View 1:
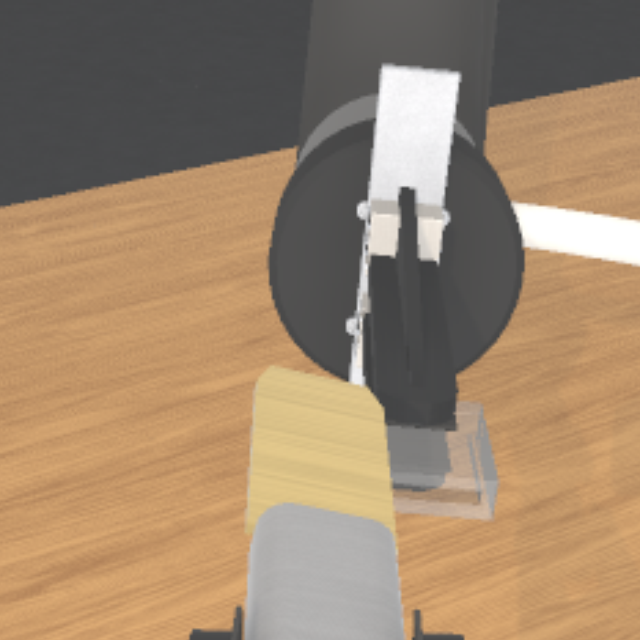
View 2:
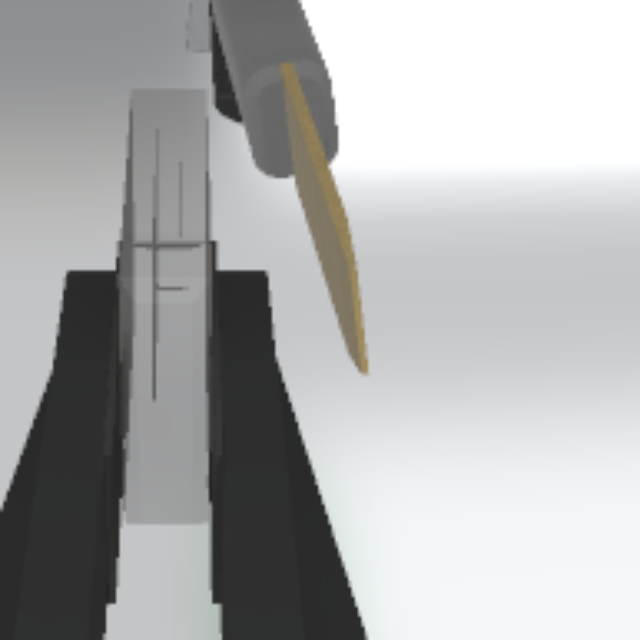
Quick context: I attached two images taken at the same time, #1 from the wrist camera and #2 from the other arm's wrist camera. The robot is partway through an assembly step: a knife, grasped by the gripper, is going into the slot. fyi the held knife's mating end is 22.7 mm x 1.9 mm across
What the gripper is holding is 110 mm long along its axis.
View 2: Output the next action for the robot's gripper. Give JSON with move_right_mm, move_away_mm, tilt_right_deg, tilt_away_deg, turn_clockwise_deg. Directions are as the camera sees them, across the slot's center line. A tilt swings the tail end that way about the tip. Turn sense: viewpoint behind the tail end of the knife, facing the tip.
{"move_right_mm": -22.0, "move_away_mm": -24.1, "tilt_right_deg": 6, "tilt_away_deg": 3, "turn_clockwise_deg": -9}
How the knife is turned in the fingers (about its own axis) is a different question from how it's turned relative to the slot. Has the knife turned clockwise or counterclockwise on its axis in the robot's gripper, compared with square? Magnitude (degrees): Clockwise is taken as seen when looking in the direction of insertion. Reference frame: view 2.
14° clockwise
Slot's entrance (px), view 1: (420, 495)
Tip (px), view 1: (319, 378)
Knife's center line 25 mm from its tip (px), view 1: (320, 448)
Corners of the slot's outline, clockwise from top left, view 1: (360, 483), (482, 494), (480, 507), (359, 496)
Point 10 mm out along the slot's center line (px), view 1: (423, 518)
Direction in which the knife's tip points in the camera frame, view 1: [-0.02, -0.60, 0.80]
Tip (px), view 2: (359, 322)
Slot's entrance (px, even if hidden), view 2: (169, 200)
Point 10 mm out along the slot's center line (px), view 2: (170, 161)
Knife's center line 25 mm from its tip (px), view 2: (325, 219)
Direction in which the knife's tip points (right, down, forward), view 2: [0.10, 0.55, -0.83]
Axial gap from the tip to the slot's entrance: 6.6 mm
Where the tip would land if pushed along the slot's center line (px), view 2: (364, 351)
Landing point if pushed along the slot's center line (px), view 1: (319, 365)
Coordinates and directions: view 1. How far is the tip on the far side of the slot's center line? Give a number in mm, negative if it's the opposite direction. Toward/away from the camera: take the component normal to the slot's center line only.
-27.0
